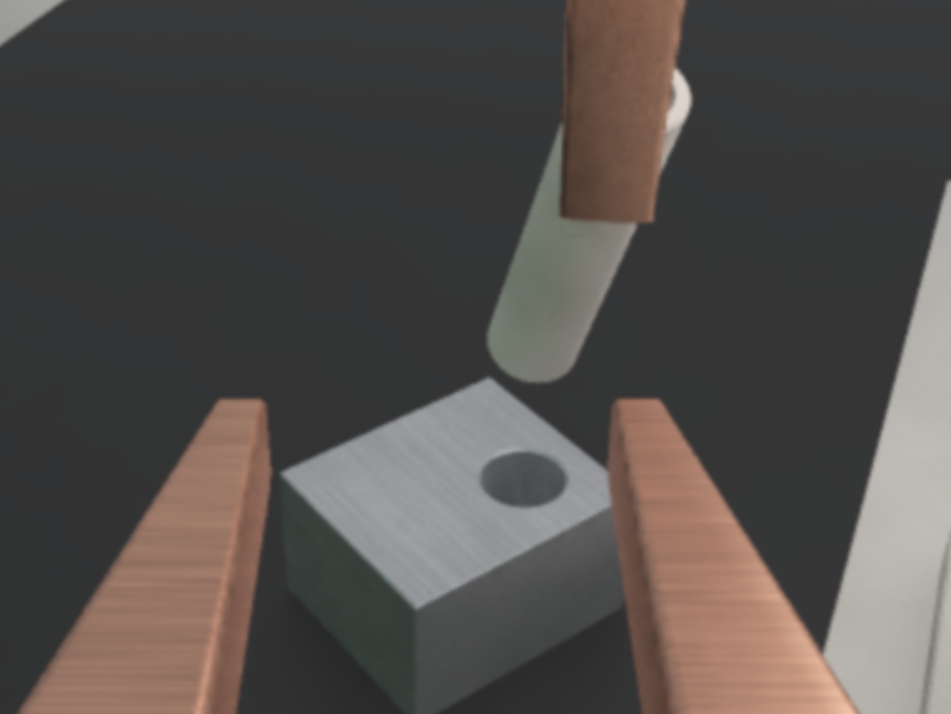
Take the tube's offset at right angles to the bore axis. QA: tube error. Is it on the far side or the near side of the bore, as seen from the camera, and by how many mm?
Near side, 2.5 mm
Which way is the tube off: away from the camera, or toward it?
toward
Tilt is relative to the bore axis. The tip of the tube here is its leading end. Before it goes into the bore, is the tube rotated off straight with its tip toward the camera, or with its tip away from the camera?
It's rotated with its tip away from the camera.
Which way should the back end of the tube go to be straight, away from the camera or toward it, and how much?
Away from the camera, 21 degrees.
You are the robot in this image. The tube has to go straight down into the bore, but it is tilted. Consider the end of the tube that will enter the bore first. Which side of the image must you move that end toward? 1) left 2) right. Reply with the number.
2
